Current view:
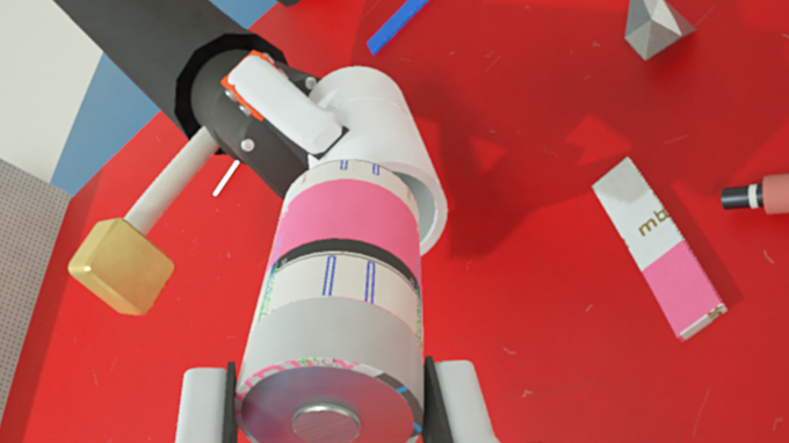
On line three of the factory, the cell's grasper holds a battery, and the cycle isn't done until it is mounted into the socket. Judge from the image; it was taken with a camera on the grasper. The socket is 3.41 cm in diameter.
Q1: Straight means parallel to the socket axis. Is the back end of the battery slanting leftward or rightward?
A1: It slants leftward.
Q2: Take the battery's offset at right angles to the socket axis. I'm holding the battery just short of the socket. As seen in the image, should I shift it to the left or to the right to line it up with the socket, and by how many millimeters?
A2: To the right, 8.1 mm
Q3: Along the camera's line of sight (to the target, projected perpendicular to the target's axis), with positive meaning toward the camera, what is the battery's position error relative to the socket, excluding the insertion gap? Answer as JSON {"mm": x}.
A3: {"mm": 24.0}
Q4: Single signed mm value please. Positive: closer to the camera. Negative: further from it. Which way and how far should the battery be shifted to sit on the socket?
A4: -24.0
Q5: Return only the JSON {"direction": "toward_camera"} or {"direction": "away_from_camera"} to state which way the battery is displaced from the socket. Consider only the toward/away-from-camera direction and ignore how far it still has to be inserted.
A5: {"direction": "toward_camera"}
